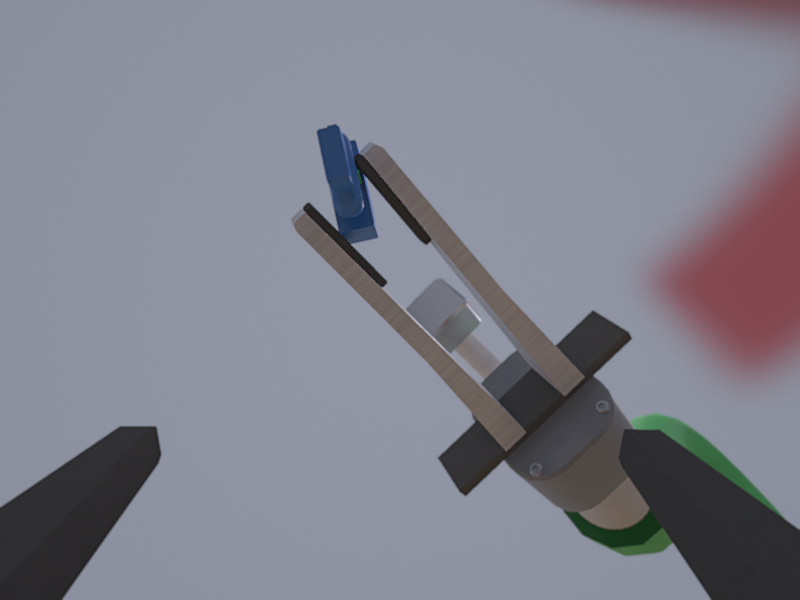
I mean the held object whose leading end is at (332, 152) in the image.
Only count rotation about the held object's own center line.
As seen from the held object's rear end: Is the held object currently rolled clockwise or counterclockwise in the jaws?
counterclockwise
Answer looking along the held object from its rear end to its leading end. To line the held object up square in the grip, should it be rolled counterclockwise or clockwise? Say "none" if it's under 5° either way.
clockwise
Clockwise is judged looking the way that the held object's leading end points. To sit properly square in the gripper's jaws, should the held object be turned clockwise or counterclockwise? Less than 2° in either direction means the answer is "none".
clockwise
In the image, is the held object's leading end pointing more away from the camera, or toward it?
toward
